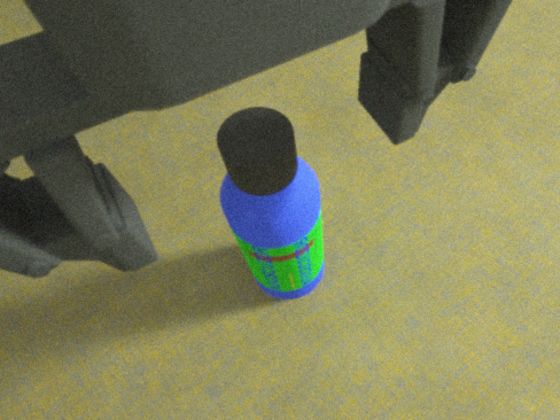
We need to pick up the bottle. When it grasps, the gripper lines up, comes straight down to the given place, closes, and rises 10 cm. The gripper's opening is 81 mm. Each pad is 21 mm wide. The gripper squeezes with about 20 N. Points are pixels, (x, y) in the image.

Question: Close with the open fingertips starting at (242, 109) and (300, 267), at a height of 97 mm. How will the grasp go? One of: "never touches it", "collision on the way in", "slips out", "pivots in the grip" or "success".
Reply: success
